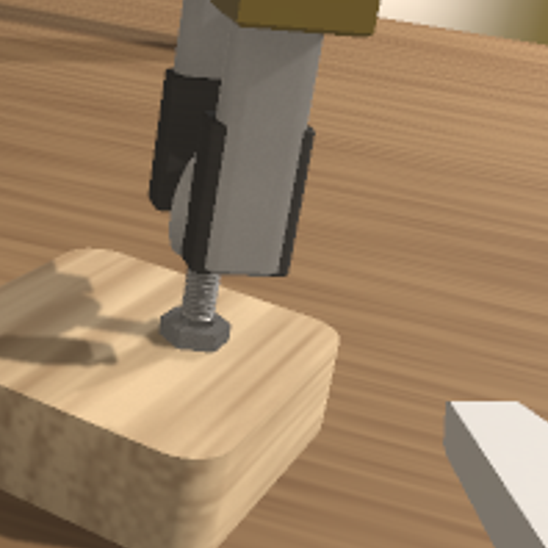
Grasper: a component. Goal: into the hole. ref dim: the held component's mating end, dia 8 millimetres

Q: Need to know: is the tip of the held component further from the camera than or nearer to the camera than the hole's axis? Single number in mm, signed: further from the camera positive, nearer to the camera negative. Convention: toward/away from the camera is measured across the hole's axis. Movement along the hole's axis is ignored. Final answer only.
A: 0.0
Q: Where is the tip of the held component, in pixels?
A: [197, 314]
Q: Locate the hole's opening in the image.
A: [196, 320]
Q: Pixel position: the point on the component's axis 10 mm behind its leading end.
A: [203, 275]
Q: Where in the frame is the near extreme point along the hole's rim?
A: [195, 327]
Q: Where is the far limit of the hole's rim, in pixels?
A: [197, 312]
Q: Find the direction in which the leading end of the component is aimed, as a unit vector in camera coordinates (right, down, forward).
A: [-0.12, 0.93, 0.35]
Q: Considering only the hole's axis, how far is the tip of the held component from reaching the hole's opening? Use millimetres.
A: 1.4 mm
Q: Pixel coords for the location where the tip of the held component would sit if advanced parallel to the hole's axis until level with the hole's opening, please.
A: [196, 320]
